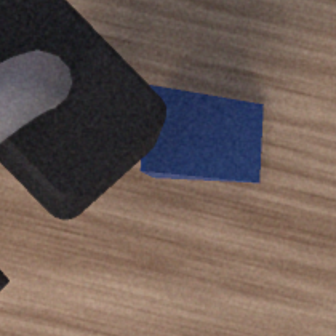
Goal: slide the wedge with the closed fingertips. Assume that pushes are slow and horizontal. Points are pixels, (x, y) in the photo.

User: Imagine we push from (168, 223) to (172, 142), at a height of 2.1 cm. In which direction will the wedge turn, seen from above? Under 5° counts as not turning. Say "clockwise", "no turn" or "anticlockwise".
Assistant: clockwise
